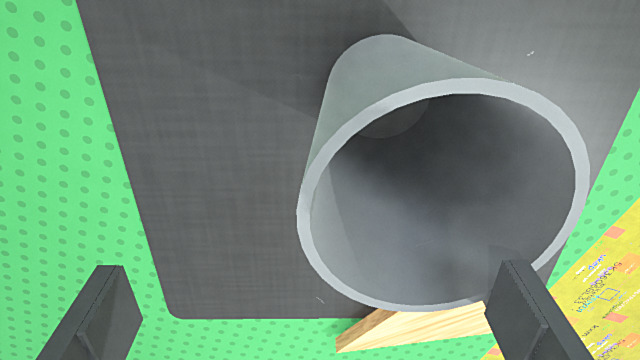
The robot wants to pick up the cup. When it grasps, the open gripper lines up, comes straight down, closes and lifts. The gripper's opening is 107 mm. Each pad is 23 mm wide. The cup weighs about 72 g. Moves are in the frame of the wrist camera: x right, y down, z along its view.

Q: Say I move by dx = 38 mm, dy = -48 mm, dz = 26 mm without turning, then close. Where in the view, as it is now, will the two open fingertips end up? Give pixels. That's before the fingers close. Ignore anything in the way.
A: [272, 139] and [561, 137]

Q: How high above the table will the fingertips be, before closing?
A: 57 mm

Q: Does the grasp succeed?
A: Yes.
